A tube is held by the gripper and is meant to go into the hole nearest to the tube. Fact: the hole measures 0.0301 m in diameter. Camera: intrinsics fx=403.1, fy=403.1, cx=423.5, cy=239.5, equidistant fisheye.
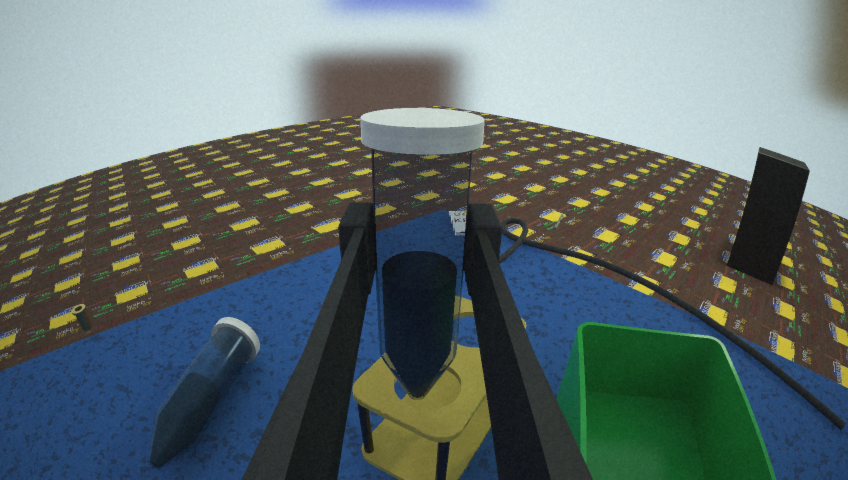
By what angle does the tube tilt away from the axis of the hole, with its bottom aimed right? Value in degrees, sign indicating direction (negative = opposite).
0
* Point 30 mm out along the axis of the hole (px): (429, 332)
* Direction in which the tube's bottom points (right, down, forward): [-0.02, 0.89, 0.45]
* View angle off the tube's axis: 42°
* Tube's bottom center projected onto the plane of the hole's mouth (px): (417, 407)
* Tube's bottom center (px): (417, 393)
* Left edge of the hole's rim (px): (393, 382)
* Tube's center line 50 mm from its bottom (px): (419, 291)

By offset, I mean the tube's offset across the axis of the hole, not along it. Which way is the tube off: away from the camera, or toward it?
toward

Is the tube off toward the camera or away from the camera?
toward the camera
